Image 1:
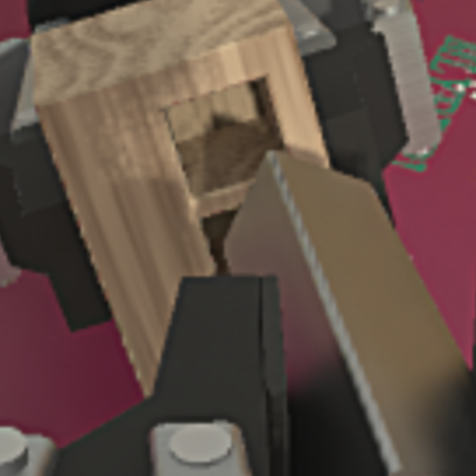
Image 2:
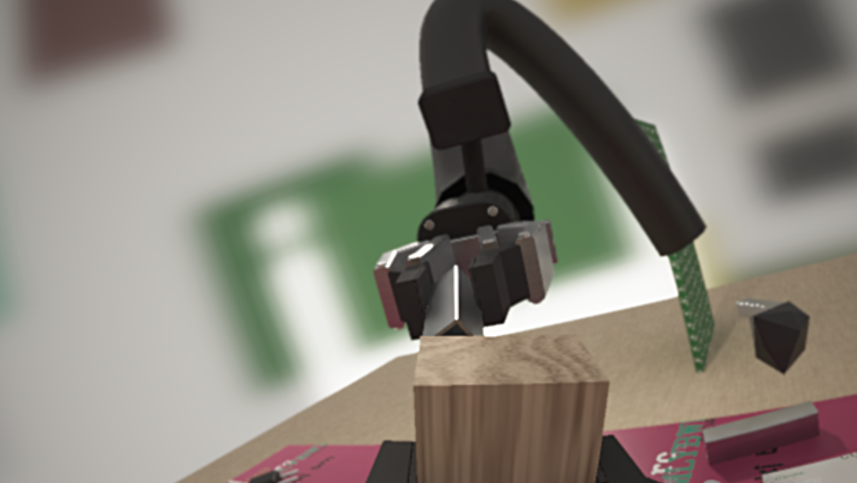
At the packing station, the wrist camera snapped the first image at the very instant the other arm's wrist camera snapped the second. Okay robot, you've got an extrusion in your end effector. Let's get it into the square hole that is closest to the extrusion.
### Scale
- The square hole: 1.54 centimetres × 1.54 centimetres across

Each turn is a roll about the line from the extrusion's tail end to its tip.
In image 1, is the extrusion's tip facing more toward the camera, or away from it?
away
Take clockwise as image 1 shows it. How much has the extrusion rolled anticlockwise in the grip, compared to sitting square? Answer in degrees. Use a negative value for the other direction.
-26
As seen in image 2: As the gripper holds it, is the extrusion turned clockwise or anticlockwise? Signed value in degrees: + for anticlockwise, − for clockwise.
26
